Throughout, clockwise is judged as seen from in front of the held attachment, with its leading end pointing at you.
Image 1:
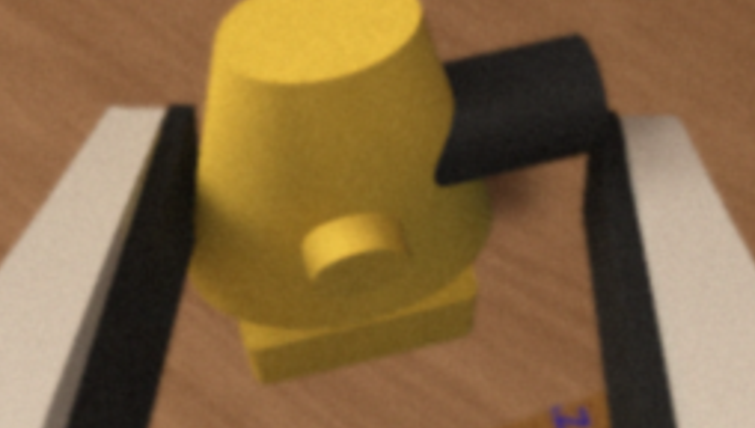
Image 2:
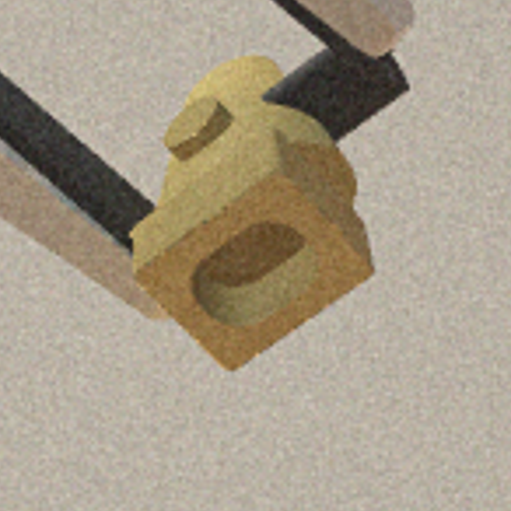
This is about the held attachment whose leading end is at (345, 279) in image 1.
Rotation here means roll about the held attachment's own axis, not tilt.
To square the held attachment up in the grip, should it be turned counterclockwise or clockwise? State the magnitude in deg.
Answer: 16° counterclockwise
